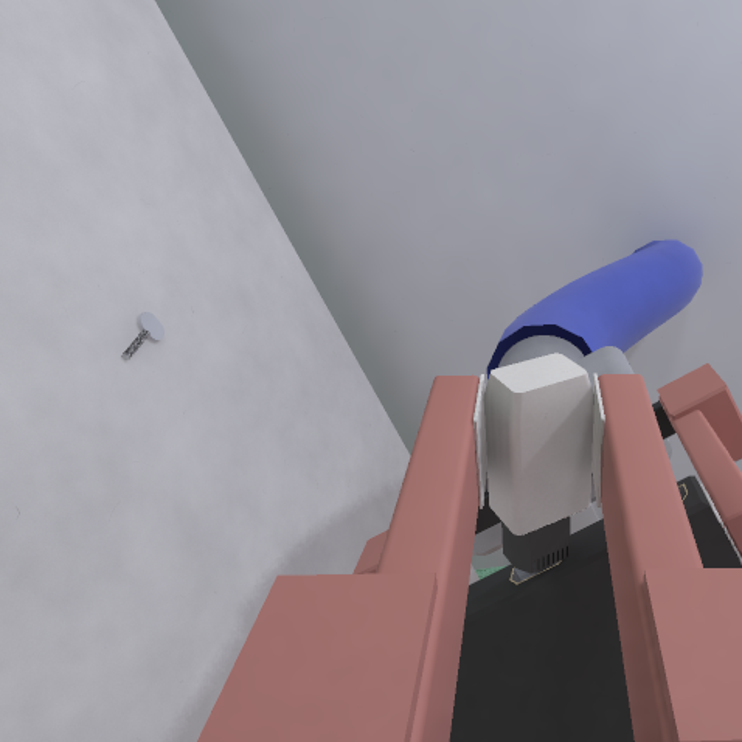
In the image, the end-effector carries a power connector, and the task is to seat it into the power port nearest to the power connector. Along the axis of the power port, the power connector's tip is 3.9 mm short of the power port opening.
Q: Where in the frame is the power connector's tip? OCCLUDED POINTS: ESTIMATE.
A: [540, 554]

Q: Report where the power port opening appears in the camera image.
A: [539, 564]

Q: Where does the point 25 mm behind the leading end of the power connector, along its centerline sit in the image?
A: [539, 471]

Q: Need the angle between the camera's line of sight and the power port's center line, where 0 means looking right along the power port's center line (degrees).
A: 69 degrees

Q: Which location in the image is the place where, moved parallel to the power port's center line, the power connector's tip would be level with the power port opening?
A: [547, 566]

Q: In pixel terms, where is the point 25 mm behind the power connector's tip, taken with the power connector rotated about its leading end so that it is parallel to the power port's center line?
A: [489, 469]

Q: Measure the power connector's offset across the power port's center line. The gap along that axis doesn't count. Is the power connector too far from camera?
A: No

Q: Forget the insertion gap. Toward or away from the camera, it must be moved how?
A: Away from the camera

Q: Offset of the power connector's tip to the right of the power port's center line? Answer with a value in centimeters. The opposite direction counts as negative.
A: 0.15

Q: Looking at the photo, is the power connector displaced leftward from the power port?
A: No

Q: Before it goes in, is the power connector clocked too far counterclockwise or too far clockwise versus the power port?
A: counterclockwise

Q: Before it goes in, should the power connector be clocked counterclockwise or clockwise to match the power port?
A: clockwise

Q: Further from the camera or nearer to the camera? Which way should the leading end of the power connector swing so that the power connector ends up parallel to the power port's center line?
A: nearer

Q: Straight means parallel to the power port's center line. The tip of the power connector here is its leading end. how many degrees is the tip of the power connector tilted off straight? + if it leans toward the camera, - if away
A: -27°

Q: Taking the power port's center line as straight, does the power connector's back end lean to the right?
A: yes

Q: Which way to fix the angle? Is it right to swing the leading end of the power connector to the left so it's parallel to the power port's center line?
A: no
